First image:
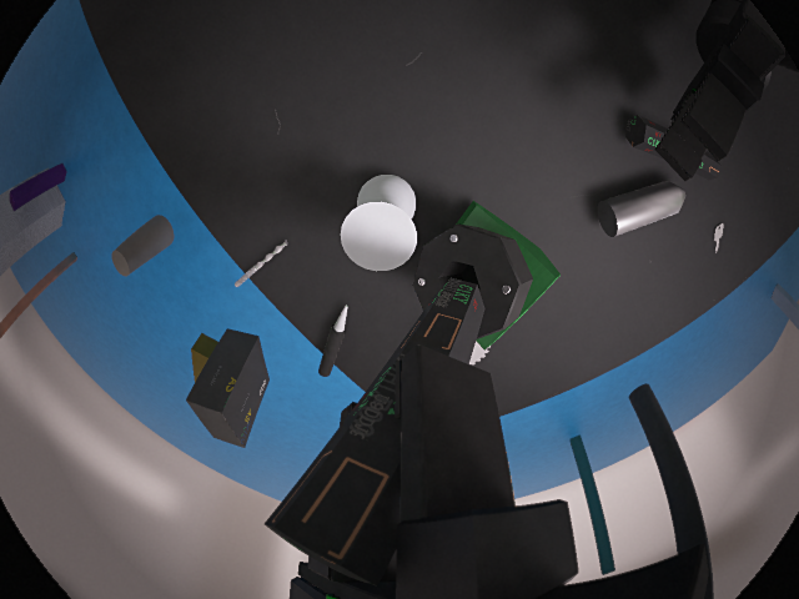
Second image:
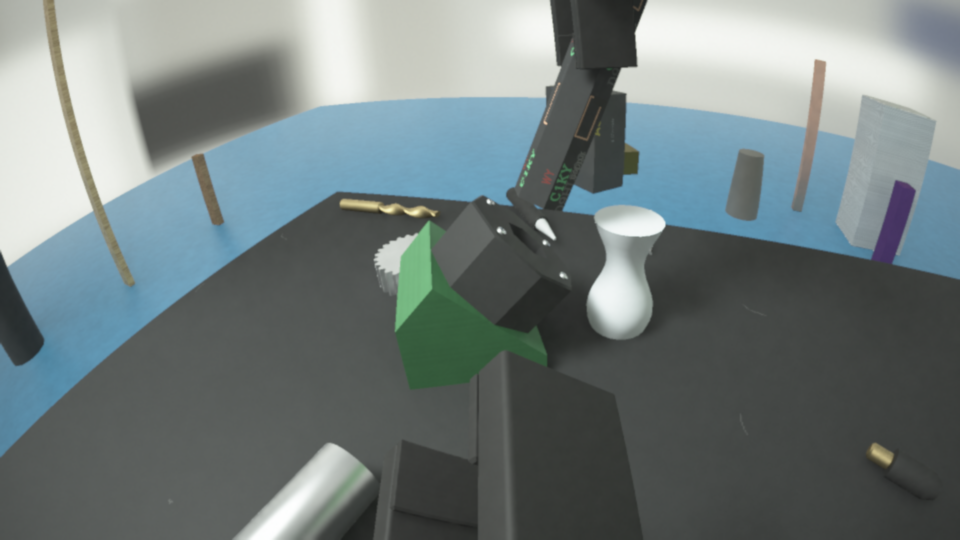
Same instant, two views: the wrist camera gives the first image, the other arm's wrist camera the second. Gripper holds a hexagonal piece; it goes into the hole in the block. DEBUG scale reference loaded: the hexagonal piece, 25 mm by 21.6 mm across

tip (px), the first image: [459, 301]
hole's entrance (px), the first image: [458, 283]
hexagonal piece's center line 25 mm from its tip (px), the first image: [447, 328]
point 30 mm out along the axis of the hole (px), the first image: [429, 290]
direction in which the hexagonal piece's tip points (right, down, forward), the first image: [0.37, -0.38, 0.85]
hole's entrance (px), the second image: [528, 240]
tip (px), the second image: [538, 199]
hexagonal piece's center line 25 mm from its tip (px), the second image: [558, 149]
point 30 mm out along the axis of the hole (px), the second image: [569, 194]
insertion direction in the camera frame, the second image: [-0.63, 0.70, 0.34]
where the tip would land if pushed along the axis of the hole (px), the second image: [511, 229]
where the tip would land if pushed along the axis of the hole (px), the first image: [475, 295]
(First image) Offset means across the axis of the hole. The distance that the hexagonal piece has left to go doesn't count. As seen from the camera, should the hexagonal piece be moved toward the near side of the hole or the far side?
far
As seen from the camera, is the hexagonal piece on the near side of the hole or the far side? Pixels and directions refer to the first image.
near
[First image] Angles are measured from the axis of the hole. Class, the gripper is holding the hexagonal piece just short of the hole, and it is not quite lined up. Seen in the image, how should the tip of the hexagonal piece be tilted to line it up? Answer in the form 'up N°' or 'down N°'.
down 18°
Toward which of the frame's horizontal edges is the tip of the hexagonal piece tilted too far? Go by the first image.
Toward the top edge
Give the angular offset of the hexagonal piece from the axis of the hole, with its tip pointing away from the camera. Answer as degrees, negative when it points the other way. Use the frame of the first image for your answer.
9
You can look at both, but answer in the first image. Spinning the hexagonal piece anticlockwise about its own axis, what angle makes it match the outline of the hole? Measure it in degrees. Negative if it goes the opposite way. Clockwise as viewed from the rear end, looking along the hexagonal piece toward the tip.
4
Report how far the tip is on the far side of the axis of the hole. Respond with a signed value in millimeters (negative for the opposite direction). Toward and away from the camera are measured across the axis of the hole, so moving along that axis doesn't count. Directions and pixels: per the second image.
-6.7
